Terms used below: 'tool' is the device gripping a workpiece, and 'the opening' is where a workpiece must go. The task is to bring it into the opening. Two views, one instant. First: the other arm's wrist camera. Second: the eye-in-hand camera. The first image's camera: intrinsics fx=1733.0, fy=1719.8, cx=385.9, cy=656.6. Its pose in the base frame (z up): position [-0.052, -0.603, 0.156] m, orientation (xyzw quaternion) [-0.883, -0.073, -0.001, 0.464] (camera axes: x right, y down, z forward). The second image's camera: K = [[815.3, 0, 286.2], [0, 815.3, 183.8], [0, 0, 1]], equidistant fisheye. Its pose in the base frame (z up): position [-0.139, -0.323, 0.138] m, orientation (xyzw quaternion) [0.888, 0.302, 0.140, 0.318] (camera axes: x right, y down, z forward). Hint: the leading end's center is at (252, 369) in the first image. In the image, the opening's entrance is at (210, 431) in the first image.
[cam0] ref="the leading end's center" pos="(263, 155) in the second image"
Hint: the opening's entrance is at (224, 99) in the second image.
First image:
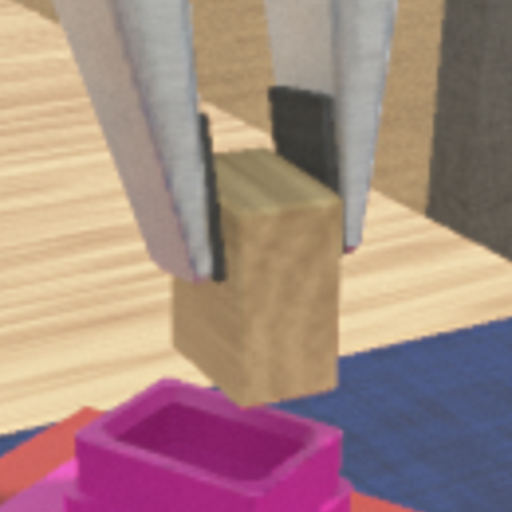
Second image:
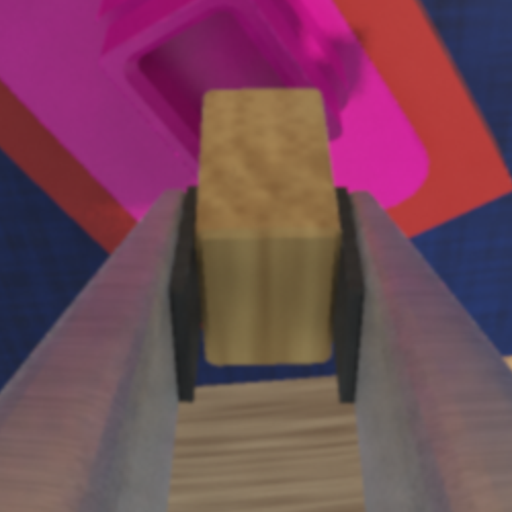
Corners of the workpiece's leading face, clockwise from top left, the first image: (175, 348), (262, 332), (332, 390), (242, 409)
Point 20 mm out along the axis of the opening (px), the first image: (211, 304)
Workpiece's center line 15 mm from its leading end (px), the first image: (253, 270)
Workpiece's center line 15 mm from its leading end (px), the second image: (265, 227)
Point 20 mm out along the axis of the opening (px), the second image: (224, 187)
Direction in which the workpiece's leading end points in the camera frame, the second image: [-0.04, -0.64, 0.77]
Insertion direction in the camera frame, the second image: [-0.06, -0.65, 0.76]
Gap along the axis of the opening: 0.0103 m
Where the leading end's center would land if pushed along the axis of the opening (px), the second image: (260, 113)
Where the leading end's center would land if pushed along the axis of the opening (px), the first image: (251, 432)

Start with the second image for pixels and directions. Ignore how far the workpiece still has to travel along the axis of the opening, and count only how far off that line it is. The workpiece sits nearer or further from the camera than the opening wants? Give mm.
Further, 2.7 mm.

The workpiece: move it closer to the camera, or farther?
Closer

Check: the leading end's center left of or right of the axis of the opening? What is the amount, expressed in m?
0.0054 m right

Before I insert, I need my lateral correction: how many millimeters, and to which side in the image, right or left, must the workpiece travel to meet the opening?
5.4 mm, left

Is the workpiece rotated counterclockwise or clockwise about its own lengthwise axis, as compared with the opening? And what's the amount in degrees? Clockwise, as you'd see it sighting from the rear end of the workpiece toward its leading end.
31.5° clockwise

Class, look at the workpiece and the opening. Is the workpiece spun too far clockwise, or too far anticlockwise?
clockwise
